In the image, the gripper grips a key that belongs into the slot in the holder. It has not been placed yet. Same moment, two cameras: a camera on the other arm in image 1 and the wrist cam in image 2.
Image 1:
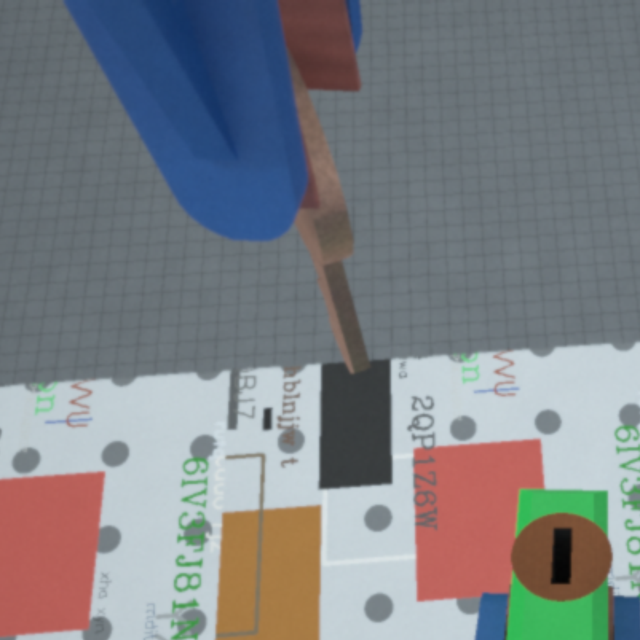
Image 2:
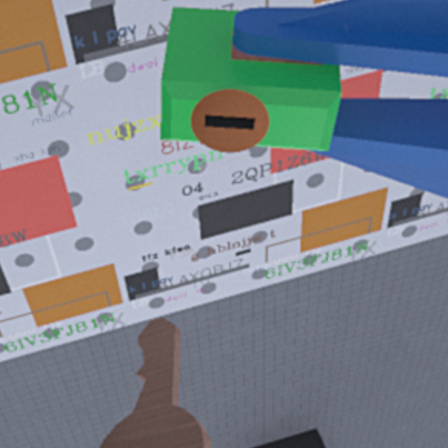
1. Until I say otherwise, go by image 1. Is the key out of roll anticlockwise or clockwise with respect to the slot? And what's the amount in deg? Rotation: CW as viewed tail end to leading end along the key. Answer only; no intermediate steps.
Anticlockwise, 30°

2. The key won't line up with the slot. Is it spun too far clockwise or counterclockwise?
It's spun 30° too far counterclockwise.

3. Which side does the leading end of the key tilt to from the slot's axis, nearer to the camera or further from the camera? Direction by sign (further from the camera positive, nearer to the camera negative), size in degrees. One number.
3

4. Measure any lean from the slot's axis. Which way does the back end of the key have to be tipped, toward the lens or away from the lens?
Away from the lens

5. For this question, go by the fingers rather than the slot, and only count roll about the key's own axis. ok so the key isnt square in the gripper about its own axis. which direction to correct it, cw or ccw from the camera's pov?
cw

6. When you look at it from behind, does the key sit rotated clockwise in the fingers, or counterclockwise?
counterclockwise

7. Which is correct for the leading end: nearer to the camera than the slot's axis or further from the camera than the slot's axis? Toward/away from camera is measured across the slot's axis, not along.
Further
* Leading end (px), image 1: (355, 363)
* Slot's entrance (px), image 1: (561, 555)
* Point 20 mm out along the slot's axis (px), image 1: (560, 472)
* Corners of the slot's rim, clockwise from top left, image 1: (553, 527), (572, 528), (570, 584), (550, 584)
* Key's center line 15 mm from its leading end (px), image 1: (328, 272)
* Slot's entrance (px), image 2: (229, 122)
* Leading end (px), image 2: (158, 321)
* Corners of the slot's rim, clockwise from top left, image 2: (205, 114), (255, 117), (254, 129), (204, 126)
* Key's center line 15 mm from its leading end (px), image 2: (154, 388)
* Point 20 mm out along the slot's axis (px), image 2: (225, 197)
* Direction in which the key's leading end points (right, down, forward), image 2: [0.05, -0.77, 0.64]
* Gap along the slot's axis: 2.8 cm
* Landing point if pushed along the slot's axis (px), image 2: (171, 217)
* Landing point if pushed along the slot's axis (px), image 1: (394, 492)

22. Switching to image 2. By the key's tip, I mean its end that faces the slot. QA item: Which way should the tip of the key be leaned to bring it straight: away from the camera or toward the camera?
The tip should be leaned 2° toward the camera.

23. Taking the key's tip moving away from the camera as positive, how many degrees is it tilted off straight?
2°

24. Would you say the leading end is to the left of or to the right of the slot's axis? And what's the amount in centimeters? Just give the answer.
Left, 1.0 cm

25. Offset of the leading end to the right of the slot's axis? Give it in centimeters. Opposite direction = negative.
-1.0
